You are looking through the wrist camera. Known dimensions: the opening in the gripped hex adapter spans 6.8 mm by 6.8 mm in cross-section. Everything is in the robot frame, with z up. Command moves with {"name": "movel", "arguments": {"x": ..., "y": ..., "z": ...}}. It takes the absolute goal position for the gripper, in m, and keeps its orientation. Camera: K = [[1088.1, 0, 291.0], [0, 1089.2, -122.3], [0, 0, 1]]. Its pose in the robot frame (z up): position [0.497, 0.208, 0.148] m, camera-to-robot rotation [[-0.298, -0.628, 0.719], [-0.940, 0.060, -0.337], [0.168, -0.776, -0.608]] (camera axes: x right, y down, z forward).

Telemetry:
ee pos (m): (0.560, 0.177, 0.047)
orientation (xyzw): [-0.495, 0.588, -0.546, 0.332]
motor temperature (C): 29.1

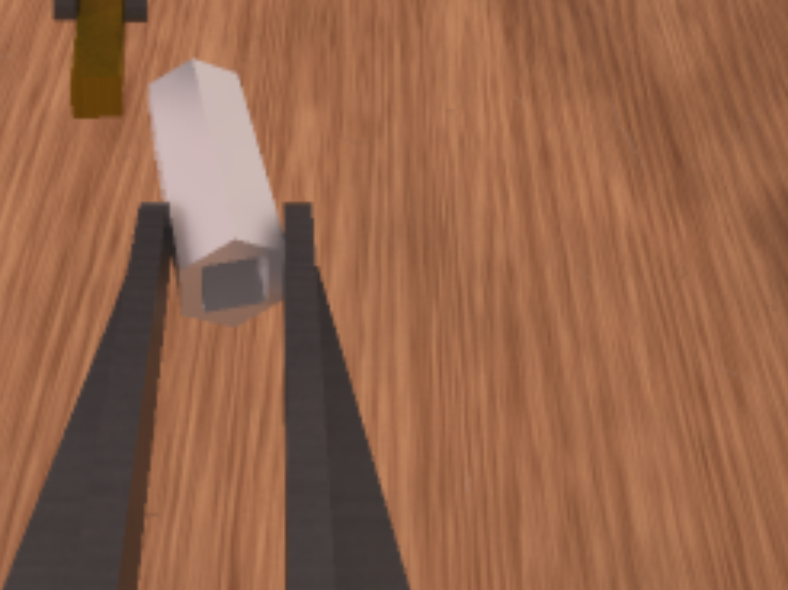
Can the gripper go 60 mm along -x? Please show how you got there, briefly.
Now at (0.560, 0.177, 0.047)
Move by (-0.060, 0.000, 0.000)
x: 0.560 - 0.060 = 0.500
y: 0.177 + 0.000 = 0.177
z: 0.047 + 0.000 = 0.047
=> {"name": "movel", "arguments": {"x": 0.500, "y": 0.177, "z": 0.047}}

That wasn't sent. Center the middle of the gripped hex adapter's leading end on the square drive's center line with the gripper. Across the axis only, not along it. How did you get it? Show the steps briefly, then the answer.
Now at (0.560, 0.177, 0.047)
Move by (0.002, 0.012, -0.001)
x: 0.560 + 0.002 = 0.562
y: 0.177 + 0.012 = 0.189
z: 0.047 - 0.001 = 0.046
=> {"name": "movel", "arguments": {"x": 0.562, "y": 0.189, "z": 0.046}}
